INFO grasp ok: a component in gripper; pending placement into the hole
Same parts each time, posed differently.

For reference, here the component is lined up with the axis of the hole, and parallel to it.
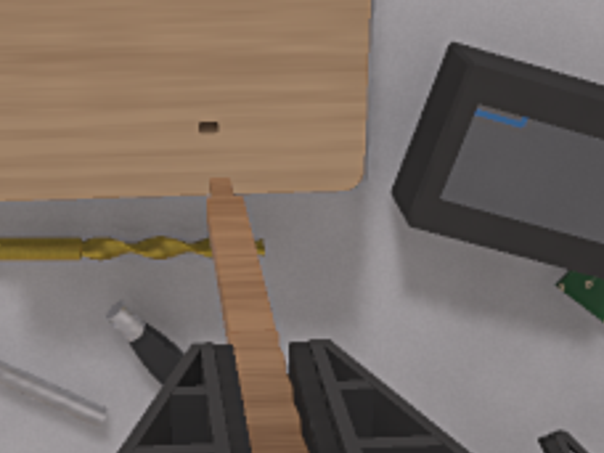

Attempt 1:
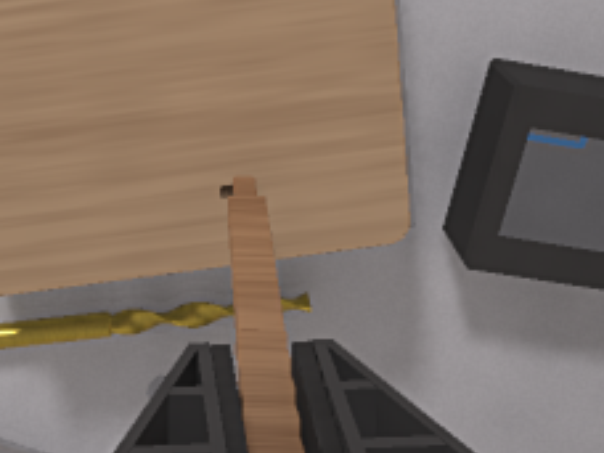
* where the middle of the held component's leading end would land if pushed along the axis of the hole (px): (242, 177)

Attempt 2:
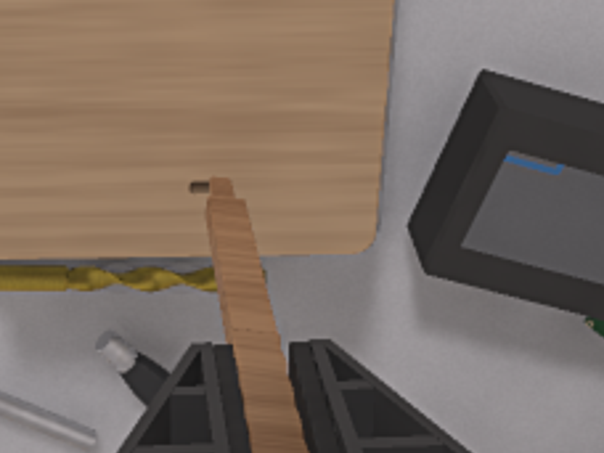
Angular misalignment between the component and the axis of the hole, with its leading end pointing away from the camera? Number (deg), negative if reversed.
7
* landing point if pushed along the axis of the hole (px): (219, 181)

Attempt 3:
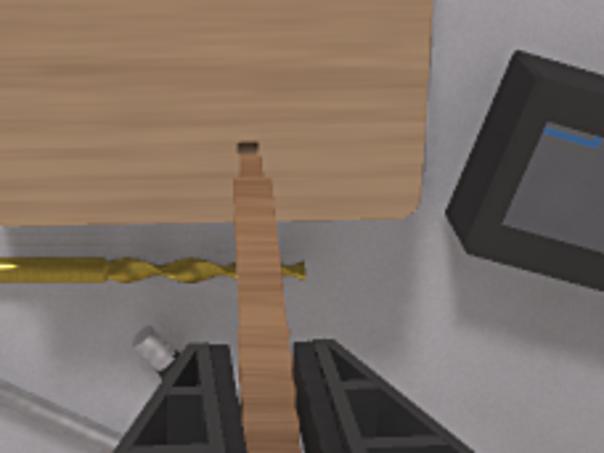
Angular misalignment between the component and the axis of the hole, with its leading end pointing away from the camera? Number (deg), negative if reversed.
-2
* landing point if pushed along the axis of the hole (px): (248, 148)
